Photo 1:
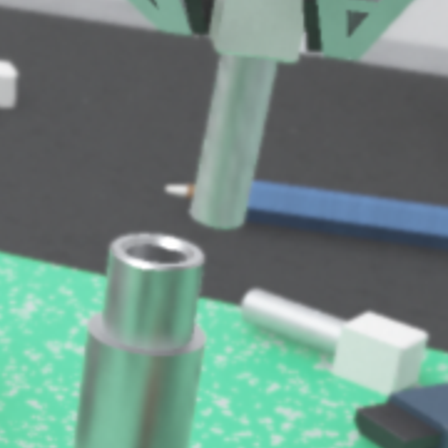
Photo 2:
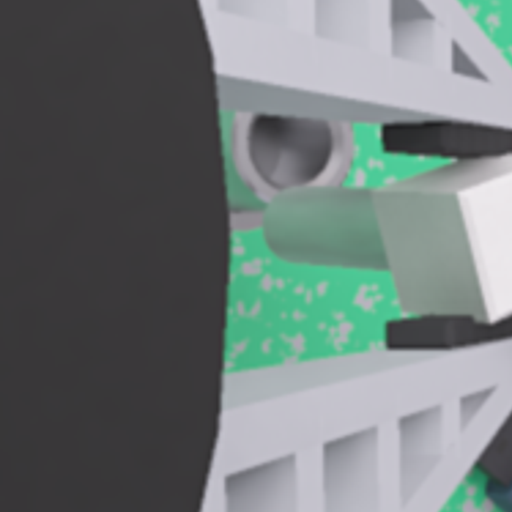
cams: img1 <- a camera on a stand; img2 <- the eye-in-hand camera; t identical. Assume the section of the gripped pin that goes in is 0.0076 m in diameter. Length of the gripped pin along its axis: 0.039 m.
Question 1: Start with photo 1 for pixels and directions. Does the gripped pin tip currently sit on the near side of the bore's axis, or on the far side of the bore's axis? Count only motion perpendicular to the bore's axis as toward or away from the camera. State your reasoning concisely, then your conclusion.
Photo 1: tip at (216, 219), bore at (157, 250)
Photo 2: tip at (296, 224), bore at (296, 141)
Let g be the gap along the axis, d the offset away from photo 1's camera, and s the offset to the right in photo 1
s ≈ 7.7 mm
In photo 1 it looks 5.3 mm out along the axis: 0.94 g + 0.34 d - 0.01 s = 5.3
In photo 2 it looks -1.0 mm out along the axis: 0.48 g + 0.88 d + 0.05 s = -1.0
Solving: g = 7.8 mm, d = -5.8 mm
Final answer: Near side
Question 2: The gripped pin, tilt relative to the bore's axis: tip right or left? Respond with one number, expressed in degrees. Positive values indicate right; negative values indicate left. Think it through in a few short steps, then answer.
Tip at (216, 219)
30 mm back along its center line: (259, 8)
If it were straight, that would be at (249, 6)
The difference has a component of 10.6 px right
At about 7.61 px/mm, that's 10.6 / 7.61 = 1.4 mm
Its rear end leans asin(1.4 / 30) = 3° that way, so its tip points left
Final answer: -3
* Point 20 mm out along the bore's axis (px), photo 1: (175, 118)
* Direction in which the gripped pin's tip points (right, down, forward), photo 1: [-0.12, 0.89, 0.44]
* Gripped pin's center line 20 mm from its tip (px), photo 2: (406, 230)
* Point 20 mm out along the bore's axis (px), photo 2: (401, 129)
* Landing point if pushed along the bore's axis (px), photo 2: (257, 226)
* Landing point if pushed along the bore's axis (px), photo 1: (208, 271)
